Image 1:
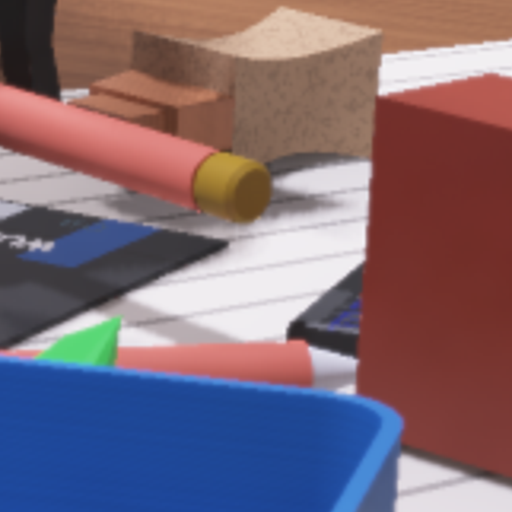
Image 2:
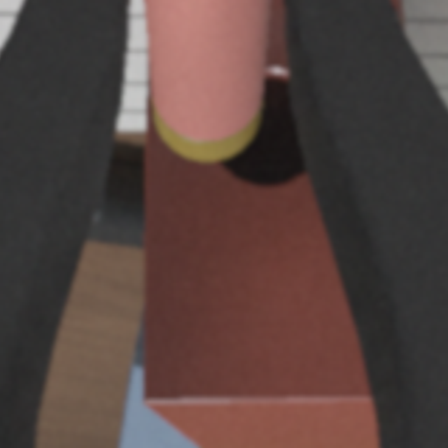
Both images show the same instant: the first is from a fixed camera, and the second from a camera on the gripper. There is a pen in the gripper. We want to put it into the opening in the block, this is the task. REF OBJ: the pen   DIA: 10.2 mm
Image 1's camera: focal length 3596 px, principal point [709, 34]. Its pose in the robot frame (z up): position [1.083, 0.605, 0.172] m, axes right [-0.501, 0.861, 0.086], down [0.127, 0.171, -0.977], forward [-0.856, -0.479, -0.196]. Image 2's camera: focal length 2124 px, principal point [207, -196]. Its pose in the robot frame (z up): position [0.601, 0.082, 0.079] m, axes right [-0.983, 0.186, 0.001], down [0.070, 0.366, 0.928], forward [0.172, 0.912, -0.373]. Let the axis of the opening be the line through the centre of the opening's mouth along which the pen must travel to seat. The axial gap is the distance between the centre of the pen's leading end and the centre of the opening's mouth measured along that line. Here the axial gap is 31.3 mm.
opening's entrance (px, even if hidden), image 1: [417, 268]
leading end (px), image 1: [252, 194]
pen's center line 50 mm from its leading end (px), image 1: [49, 131]
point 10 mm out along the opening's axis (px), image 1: [367, 254]
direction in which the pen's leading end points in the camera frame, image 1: [0.75, 0.18, -0.63]
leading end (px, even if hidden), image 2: [207, 110]
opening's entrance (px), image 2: [267, 127]
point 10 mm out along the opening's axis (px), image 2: [259, 105]
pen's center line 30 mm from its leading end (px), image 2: [207, 19]
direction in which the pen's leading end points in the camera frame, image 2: [0.00, 0.38, 0.92]
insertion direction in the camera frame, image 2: [0.11, 0.37, 0.92]
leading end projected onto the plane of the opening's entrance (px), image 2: [239, 178]
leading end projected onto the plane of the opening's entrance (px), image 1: [407, 236]
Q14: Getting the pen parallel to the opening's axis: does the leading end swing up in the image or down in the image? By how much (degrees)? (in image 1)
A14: up, 1°
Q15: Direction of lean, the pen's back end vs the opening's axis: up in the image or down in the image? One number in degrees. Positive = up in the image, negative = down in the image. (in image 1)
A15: 1
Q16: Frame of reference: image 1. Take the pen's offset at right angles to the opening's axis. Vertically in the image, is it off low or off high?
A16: High
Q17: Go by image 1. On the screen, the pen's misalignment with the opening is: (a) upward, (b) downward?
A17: (a) upward
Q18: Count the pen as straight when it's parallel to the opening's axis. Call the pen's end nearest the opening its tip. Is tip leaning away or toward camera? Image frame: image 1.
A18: toward
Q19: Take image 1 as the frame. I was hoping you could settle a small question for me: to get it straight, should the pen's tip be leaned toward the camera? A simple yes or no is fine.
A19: No
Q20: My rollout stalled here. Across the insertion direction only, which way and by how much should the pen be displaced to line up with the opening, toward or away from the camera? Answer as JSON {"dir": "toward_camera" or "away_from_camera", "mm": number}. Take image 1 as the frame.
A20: {"dir": "away_from_camera", "mm": 4.8}
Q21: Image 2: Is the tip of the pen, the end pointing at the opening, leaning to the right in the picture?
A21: No
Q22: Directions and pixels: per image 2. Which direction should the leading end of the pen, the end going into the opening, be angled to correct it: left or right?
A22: right
